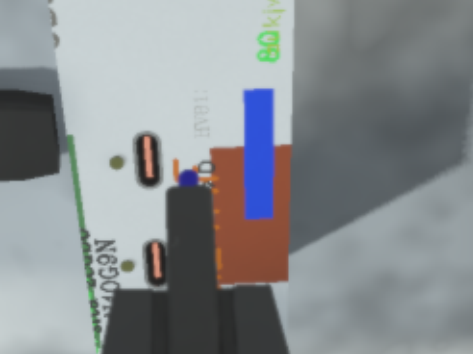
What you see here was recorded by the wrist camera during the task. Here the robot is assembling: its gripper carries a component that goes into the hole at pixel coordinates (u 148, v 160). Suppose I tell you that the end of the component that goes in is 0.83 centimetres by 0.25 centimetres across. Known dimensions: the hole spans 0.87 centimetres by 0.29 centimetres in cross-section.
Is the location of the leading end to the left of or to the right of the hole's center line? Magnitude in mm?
Right, 5 mm

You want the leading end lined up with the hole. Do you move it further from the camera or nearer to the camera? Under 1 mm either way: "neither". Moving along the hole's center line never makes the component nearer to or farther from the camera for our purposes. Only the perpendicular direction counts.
Further

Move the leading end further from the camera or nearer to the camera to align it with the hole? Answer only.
Further

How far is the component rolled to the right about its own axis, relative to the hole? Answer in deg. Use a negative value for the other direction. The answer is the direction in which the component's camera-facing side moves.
0.9

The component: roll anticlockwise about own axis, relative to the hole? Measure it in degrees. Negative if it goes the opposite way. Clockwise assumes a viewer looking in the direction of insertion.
-0.9

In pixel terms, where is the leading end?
[189, 195]

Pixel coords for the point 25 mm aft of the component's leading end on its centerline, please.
[194, 342]

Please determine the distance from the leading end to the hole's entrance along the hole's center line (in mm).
17 mm

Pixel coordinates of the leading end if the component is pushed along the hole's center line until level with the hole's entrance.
[186, 113]

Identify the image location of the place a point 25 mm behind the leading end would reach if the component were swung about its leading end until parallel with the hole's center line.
[194, 342]

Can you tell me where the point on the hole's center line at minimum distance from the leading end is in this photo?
[147, 244]

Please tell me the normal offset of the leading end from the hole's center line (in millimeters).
9 mm
